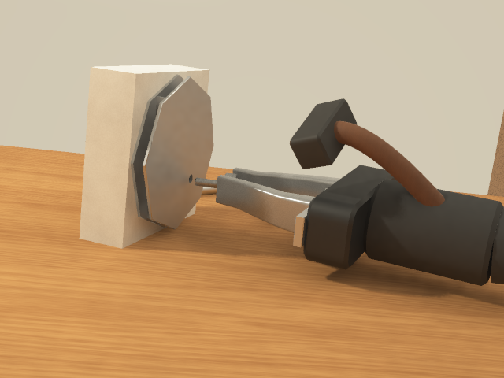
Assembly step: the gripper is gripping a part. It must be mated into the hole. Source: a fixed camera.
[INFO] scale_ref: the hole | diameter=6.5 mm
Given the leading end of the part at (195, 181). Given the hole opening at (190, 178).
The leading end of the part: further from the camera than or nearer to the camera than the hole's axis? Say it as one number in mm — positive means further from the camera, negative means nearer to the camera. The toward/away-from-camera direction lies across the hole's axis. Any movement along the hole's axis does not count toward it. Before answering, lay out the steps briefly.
Leading end at (195, 181), hole at (190, 178)
Gap along the axis ≈ 4.0 mm
Pushed straight in, it lands at (190, 180)
Its miss has a component of 0.2 px further from the camera
Scale that way ≈ 0.53 px/mm
Offset = 0.2 / 0.53 = 0.4 mm
Answer: 0.4
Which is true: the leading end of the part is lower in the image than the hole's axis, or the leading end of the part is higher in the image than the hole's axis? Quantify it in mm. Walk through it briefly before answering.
Leading end at (195, 181), hole at (190, 178)
Gap along the axis ≈ 4.0 mm
Pushed straight in, it lands at (190, 180)
Its miss has a component of 1.8 px toward the bottom of the picture
Scale that way ≈ 1.35 px/mm
Offset = 1.8 / 1.35 = 1.3 mm
Answer: Lower, 1.3 mm
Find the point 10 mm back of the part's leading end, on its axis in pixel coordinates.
(208, 183)
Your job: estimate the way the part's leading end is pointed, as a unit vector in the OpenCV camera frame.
[-0.98, -0.13, 0.12]
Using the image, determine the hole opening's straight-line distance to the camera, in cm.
54.7 cm
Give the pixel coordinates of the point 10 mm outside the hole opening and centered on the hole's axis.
(203, 181)
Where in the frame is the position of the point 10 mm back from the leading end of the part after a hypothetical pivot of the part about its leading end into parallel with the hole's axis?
(207, 183)
